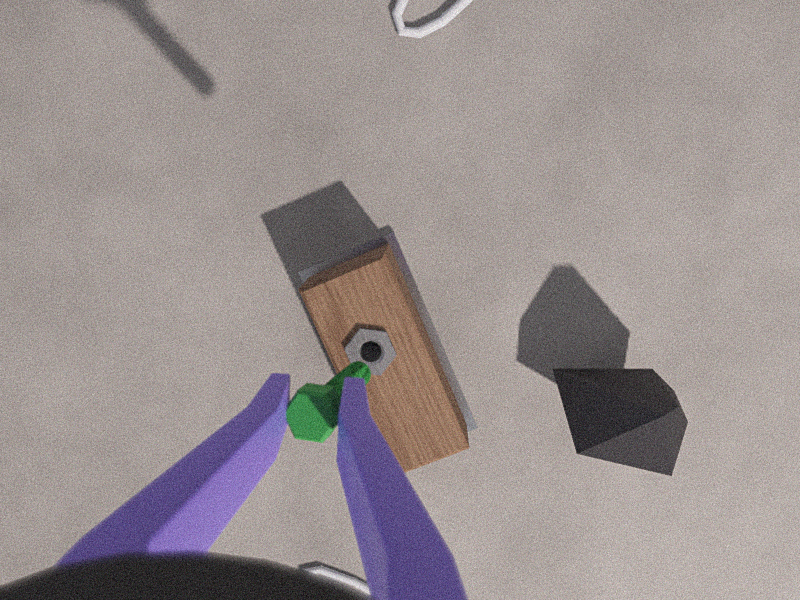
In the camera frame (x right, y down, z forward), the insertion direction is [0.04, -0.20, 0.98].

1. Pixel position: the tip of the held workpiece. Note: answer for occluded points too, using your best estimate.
[358, 373]

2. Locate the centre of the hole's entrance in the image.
[370, 352]

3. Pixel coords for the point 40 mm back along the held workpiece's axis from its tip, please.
[316, 411]

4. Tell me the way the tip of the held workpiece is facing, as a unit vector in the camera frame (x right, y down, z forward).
[0.21, -0.14, 0.97]

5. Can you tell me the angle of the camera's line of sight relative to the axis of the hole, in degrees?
16.4°

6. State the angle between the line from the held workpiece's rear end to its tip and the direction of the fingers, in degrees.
14.0°

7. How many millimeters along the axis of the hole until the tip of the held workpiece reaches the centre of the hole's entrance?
66.7 mm

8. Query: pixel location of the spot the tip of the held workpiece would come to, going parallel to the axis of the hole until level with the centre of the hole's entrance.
[375, 322]

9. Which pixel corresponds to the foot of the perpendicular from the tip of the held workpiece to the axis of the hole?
[352, 412]

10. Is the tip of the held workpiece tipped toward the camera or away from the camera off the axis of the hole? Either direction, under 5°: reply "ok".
ok

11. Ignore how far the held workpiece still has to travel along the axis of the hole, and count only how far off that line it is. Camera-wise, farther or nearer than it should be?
Nearer

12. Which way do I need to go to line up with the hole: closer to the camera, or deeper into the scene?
Deeper into the scene.

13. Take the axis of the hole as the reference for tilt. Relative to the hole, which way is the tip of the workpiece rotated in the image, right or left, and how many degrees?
Right, 10.3 degrees

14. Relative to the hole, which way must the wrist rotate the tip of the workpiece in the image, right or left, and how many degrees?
Left, 10.3 degrees
